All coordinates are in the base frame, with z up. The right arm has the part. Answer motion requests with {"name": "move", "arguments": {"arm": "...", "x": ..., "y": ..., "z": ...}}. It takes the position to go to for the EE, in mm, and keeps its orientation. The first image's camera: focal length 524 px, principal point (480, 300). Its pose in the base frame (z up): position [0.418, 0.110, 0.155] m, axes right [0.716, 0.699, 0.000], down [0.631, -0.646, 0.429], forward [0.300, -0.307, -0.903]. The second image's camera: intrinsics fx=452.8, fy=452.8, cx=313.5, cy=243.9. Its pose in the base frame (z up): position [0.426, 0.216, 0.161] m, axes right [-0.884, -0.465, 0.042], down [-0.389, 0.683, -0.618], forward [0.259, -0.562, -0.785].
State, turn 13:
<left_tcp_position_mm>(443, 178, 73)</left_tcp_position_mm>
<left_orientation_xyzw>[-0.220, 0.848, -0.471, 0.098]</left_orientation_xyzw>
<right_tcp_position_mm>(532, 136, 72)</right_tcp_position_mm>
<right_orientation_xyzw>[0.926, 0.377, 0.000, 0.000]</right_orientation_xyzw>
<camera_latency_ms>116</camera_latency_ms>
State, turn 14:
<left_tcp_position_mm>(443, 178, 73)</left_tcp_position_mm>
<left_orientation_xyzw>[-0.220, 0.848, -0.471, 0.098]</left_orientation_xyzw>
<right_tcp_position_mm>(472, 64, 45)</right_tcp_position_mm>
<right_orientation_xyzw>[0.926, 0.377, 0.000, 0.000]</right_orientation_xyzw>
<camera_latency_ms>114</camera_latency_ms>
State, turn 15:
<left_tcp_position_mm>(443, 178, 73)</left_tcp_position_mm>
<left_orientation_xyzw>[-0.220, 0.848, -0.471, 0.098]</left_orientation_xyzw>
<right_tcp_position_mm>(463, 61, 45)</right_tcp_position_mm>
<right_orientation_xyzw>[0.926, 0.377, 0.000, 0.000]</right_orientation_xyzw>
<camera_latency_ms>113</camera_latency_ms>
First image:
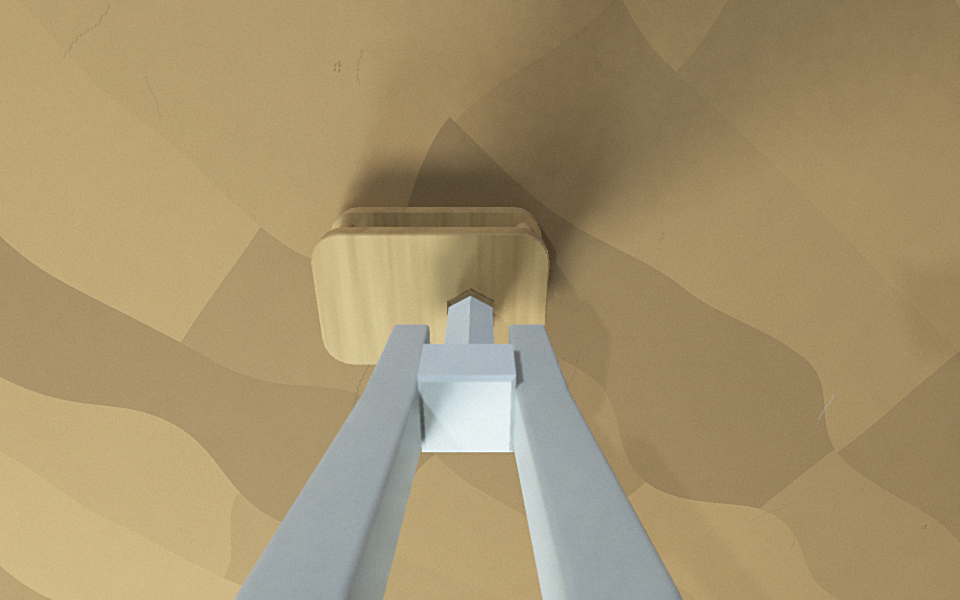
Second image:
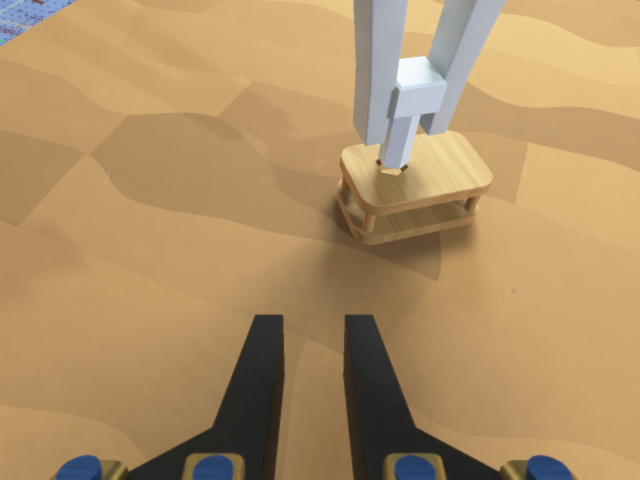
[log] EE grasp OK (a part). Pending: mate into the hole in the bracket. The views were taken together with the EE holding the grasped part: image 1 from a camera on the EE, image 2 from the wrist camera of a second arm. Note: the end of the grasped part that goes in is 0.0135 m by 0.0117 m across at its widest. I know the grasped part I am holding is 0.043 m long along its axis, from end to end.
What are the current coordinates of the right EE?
(463, 61, 45)
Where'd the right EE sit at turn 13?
(532, 136, 72)
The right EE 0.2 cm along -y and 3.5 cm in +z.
{"name": "move", "arguments": {"arm": "right", "x": 463, "y": 59, "z": 80}}
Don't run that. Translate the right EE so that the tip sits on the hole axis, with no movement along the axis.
{"name": "move", "arguments": {"arm": "right", "x": 463, "y": 61, "z": 45}}
